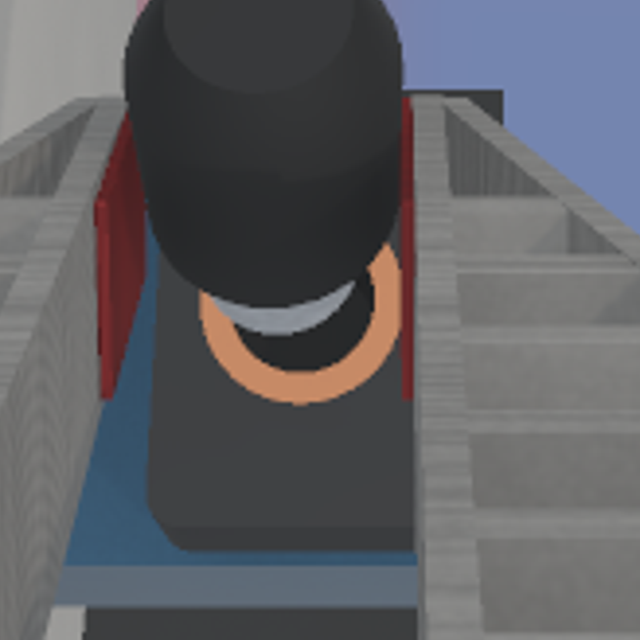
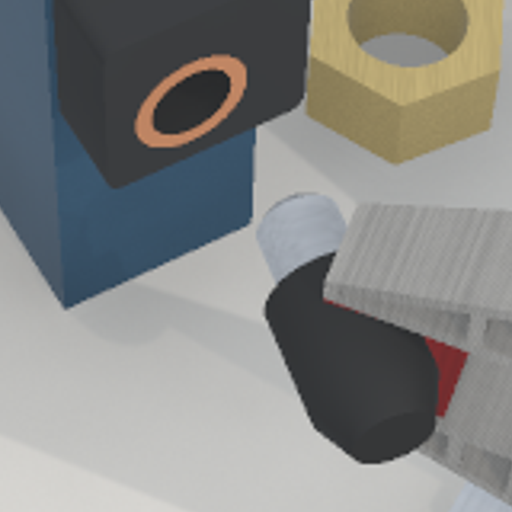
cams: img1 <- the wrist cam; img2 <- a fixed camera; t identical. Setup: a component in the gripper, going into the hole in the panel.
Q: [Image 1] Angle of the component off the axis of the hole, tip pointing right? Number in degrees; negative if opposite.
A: 0
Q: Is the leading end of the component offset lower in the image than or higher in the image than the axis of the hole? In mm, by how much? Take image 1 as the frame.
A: 3.4 mm lower
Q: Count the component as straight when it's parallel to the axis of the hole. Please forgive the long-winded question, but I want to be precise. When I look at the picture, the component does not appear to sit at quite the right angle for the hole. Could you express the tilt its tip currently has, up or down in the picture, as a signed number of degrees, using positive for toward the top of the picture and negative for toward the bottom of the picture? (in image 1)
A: -10°
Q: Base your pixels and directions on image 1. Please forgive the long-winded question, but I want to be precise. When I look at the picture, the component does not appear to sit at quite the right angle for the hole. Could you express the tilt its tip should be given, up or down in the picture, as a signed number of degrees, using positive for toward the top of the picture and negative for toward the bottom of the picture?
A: +10°
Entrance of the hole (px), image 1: (302, 298)
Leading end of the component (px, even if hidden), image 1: (280, 268)
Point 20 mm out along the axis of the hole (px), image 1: (292, 238)
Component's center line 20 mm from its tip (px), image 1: (270, 149)
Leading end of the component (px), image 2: (292, 212)
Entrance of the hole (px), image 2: (191, 102)
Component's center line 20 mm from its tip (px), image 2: (343, 325)
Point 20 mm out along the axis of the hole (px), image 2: (260, 202)
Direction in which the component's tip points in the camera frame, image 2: [-0.34, -0.83, 0.45]
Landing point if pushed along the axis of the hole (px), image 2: (211, 96)
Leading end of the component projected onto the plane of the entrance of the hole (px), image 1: (293, 336)
